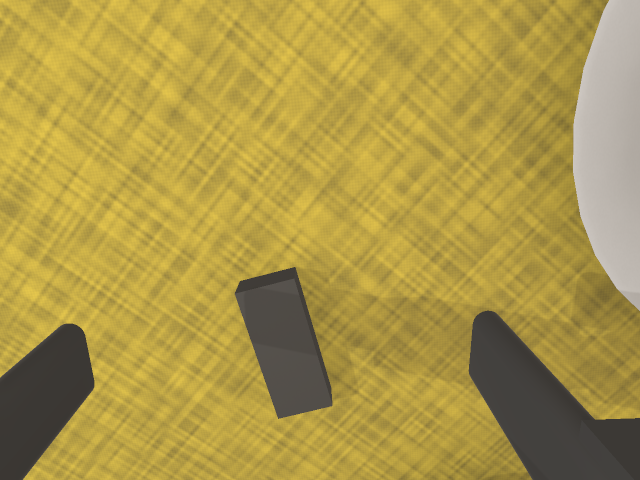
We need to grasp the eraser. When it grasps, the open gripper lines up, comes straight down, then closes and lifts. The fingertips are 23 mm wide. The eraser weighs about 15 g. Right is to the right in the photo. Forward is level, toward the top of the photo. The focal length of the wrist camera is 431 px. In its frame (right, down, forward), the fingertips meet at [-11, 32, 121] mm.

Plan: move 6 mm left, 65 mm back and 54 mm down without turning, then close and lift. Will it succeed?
No
